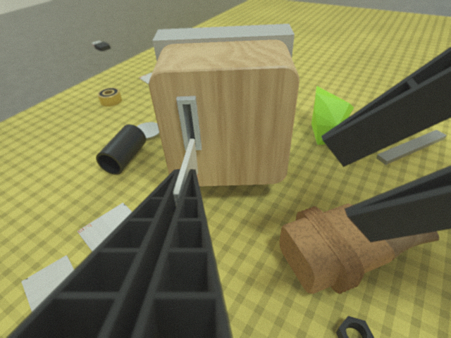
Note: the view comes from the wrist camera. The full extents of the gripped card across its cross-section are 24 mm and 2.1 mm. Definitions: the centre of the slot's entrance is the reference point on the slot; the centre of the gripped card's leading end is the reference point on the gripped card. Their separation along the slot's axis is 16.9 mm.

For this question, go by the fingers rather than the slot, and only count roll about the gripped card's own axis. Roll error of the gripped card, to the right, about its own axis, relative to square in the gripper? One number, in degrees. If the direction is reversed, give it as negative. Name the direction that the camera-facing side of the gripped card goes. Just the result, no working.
0
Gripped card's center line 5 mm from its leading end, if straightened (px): (193, 165)
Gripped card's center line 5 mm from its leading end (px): (192, 165)

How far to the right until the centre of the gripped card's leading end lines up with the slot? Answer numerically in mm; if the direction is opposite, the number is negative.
-4.4

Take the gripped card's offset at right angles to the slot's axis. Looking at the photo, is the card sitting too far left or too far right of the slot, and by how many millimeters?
Too far right, 4.4 mm
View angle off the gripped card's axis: 46 deg

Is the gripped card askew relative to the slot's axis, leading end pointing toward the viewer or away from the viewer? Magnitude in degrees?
5 deg toward

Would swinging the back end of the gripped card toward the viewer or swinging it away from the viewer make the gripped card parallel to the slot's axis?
Toward
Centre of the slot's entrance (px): (189, 126)
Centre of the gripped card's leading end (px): (194, 158)

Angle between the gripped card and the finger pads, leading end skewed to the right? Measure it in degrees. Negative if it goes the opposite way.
+7
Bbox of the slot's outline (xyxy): [182, 103, 196, 147]

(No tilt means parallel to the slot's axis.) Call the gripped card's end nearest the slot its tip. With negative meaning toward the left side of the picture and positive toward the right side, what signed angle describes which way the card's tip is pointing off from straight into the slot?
+6°
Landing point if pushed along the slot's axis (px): (197, 137)

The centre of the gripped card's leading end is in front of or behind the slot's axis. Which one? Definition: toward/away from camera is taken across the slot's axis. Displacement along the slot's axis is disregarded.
Behind

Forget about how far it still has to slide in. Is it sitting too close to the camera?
No
